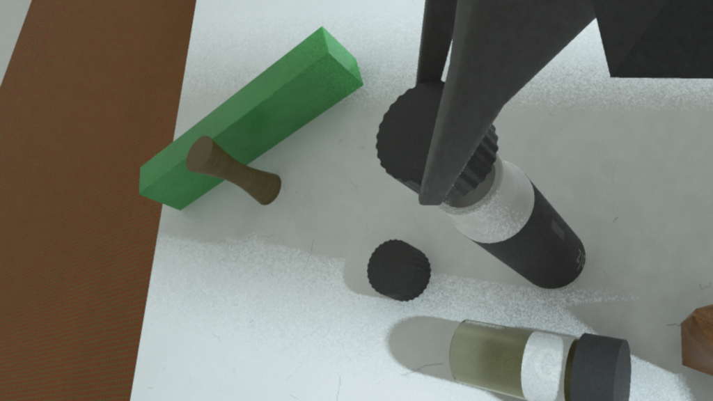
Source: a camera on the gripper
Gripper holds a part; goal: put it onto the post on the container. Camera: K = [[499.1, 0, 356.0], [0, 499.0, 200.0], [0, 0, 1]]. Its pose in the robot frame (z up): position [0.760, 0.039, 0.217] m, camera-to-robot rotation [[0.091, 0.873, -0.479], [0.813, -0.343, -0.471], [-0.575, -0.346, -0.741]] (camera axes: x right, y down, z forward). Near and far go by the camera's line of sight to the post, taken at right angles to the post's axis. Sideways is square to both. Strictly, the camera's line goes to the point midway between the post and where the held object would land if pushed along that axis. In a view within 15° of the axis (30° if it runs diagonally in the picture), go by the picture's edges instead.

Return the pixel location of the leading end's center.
(448, 153)
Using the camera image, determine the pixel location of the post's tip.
(464, 177)
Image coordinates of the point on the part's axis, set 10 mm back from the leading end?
(432, 138)
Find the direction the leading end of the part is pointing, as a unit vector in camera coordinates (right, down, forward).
[0.58, 0.31, 0.75]
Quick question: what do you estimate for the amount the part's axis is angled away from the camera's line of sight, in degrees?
36
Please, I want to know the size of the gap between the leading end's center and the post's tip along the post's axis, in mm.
12.0
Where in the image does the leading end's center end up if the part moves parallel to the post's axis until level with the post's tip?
(466, 170)
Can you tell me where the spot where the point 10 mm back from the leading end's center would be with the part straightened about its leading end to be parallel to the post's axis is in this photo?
(432, 137)
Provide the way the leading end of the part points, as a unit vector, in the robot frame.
[-0.04, 0.01, -1.00]
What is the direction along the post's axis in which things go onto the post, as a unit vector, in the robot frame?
[0.00, 0.00, -1.00]
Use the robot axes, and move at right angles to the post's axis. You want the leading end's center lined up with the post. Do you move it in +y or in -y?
-y
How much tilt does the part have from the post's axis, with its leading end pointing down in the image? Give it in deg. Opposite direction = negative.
-1
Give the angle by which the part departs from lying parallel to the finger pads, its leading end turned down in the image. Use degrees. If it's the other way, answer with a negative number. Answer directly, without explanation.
-2
